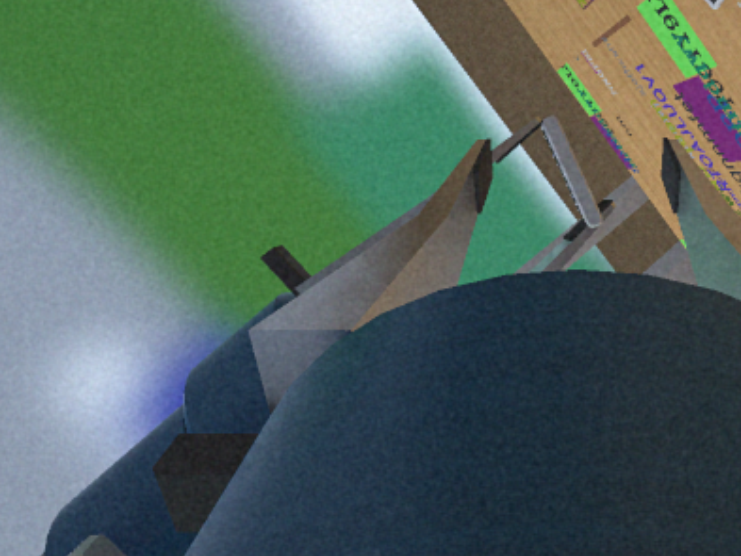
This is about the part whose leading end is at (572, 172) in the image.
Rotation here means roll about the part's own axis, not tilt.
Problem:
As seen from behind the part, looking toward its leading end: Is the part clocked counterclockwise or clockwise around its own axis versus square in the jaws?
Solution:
counterclockwise
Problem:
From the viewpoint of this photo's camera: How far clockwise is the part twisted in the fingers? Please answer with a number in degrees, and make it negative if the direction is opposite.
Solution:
17
